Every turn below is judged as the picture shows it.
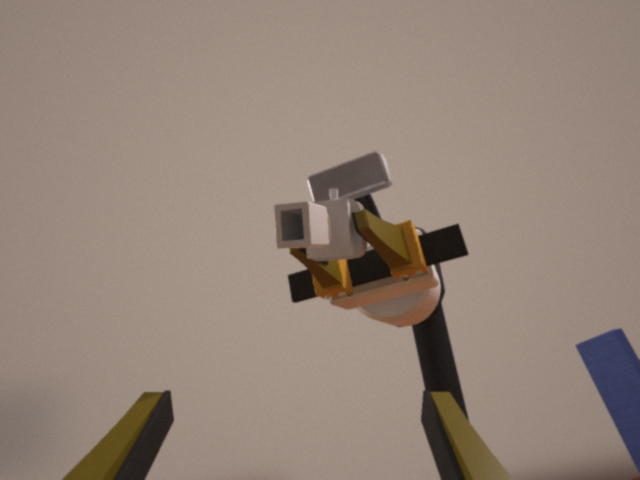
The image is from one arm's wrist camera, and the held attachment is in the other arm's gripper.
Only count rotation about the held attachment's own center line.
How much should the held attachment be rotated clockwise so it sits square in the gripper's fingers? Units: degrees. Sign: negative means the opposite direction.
-12.8

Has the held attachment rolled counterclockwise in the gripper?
no
